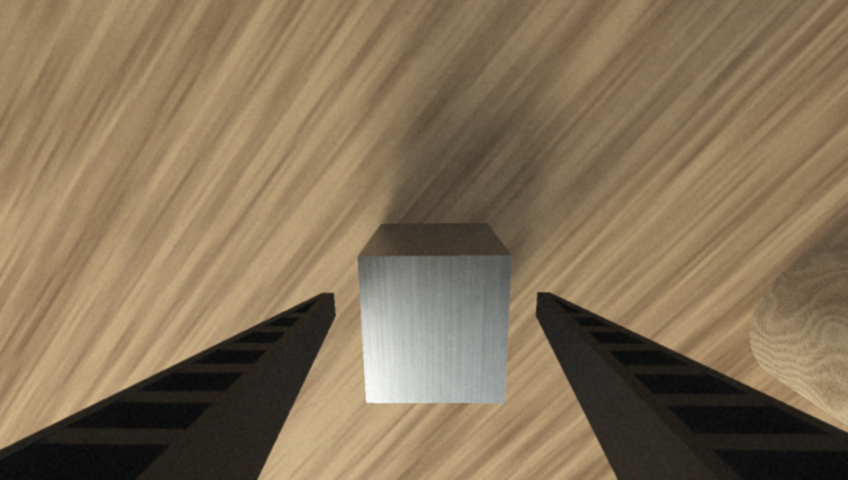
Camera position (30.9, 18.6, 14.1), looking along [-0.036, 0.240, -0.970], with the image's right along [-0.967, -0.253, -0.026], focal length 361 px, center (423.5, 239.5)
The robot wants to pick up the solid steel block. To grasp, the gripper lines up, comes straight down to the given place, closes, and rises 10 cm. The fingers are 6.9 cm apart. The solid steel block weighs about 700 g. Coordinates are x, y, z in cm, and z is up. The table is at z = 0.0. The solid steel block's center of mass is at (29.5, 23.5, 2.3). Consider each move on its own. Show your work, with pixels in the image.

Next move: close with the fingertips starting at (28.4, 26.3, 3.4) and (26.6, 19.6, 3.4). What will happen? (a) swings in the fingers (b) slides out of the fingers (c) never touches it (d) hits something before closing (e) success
Open fingertips: (445, 394) and (565, 222)
Their height above the table: 3.4 cm
Way in: clear.
The fingers overlap it by 1.2 cm from their tips.
They meet a corner or a slope.
That's too steep for friction to hold.
Answer: b

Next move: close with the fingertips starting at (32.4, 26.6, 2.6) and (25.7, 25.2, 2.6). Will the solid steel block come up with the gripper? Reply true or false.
Open fingertips: (335, 360) and (526, 373)
Their height above the table: 2.6 cm
Way in: clear.
The fingers overlap it by 2.0 cm from their tips.
Width at the pads: 4.2 cm
Once gripped, the pads press on it head-on.
Weight: about 700 g
Center of mass: (434, 301), 2.3 cm horizontally from the middle of where it's gripped
The pads can hold that.
Answer: true

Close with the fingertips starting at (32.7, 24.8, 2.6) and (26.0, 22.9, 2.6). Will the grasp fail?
Open fingertips: (338, 314) and (538, 314)
Their height above the table: 2.6 cm
Way in: clear.
The fingers overlap it by 2.0 cm from their tips.
Width at the pads: 4.1 cm
Once gripped, the pads press on it head-on.
Weight: about 700 g
Center of mass: (434, 301), 0.4 cm horizontally from the middle of where it's gripped
The pads can hold that.
Answer: No

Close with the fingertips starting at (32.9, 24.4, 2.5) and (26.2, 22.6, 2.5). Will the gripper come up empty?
Open fingertips: (335, 304) and (536, 304)
Their height above the table: 2.5 cm
Way in: clear.
The fingers overlap it by 2.0 cm from their tips.
Width at the pads: 4.1 cm
Once gripped, the pads press on it head-on.
Weight: about 700 g
Center of mass: (434, 301), 0.1 cm horizontally from the middle of where it's gripped
The pads can hold that.
Answer: No.

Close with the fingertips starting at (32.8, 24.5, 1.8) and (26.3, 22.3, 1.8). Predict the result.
Open fingertips: (341, 296) and (532, 287)
Their height above the table: 1.8 cm
Way in: clear.
The fingers overlap it by 2.7 cm from their tips.
Width at the pads: 4.2 cm
Once gripped, the pads press on it head-on.
Weight: about 700 g
Center of mass: (434, 301), 0.2 cm horizontally from the middle of where it's gripped
The pads can hold that.
Answer: It's held firmly, and lifts cleanly.
